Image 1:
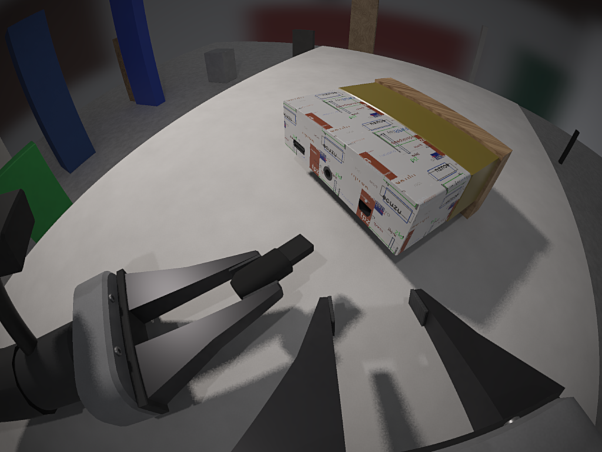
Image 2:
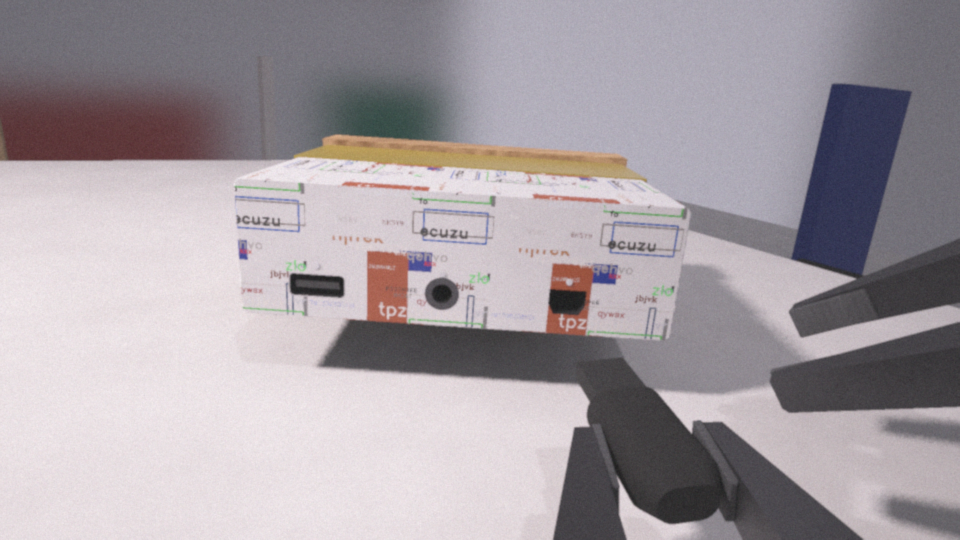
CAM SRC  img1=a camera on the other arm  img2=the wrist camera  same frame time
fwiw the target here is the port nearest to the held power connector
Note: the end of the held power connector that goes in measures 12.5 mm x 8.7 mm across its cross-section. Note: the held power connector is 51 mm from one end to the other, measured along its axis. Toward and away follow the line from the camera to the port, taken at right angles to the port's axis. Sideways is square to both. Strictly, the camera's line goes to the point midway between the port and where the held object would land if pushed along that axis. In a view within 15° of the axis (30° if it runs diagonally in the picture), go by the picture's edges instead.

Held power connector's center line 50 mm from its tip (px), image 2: (686, 500)
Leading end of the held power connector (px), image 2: (599, 374)
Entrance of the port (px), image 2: (566, 302)

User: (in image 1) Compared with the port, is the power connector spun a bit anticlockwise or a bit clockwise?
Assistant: anticlockwise

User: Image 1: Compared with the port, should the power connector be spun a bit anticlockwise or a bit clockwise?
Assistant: clockwise
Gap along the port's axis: 47.4 mm
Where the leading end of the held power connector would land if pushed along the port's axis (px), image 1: (366, 213)
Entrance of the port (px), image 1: (364, 208)
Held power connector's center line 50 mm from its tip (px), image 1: (237, 290)

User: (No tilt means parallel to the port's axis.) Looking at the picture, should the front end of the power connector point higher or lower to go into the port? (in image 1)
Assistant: lower

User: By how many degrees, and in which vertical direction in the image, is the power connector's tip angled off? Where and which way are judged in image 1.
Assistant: 7° up

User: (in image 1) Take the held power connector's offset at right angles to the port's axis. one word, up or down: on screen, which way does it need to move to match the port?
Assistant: up

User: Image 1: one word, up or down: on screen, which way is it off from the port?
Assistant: down
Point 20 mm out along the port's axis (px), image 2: (574, 325)
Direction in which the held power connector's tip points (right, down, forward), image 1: [0.77, -0.48, 0.42]
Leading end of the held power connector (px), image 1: (307, 243)

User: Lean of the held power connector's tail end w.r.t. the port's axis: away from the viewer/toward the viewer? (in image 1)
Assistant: Toward
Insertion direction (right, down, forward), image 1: [0.86, -0.40, 0.33]
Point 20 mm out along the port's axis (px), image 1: (341, 220)
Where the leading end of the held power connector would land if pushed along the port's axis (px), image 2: (575, 309)
